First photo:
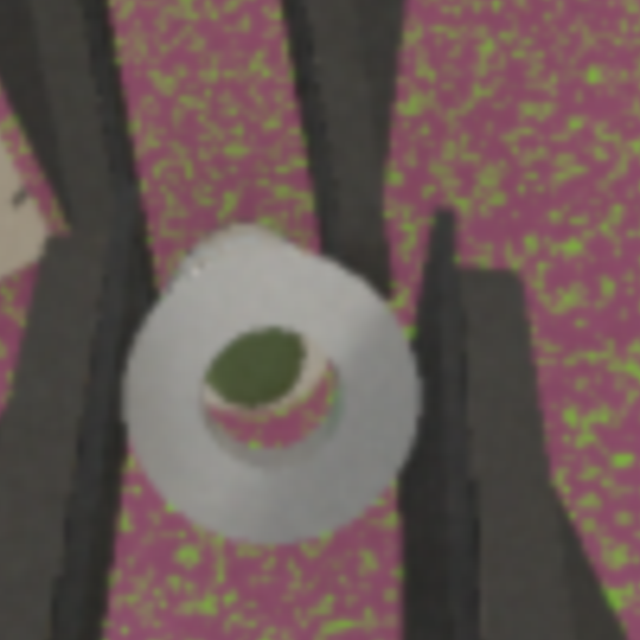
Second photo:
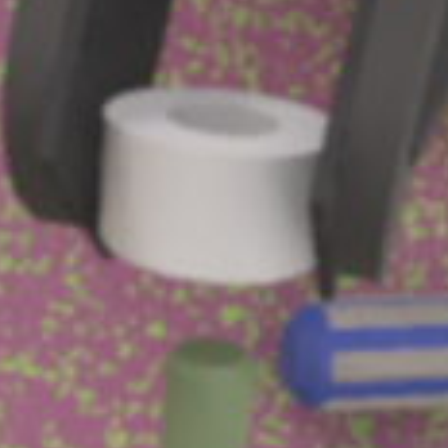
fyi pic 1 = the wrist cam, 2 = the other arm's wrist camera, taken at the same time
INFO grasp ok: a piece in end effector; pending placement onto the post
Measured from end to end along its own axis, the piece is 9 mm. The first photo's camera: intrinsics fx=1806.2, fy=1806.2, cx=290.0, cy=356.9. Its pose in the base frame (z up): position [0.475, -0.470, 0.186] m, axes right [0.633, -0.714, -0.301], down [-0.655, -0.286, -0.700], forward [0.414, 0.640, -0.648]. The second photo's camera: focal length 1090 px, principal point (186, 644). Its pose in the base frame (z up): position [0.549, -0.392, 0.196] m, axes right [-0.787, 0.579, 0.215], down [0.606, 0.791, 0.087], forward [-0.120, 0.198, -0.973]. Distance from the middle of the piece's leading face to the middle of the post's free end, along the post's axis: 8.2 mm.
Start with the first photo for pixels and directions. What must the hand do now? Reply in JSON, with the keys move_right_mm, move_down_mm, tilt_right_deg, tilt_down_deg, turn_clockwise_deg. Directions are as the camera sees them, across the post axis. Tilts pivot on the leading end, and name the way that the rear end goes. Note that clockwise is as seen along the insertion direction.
{"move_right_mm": -1.0, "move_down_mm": -1.0, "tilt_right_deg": 0, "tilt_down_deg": 0, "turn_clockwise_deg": 0}
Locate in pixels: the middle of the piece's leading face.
(269, 383)
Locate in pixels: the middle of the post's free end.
(251, 355)
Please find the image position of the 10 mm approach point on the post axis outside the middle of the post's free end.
(253, 369)
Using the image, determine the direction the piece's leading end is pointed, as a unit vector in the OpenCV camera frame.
[-0.03, -0.09, 1.00]
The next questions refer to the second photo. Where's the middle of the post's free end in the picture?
(212, 351)
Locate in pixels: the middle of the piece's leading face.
(212, 242)
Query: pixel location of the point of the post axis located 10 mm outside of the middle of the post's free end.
(225, 224)
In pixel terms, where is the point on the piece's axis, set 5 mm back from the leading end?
(218, 172)
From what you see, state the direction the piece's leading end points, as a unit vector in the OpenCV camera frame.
[-0.08, 0.76, 0.64]
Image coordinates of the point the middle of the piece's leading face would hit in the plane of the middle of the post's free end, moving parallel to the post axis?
(202, 344)
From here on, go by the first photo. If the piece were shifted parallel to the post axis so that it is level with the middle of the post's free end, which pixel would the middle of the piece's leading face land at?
(266, 370)
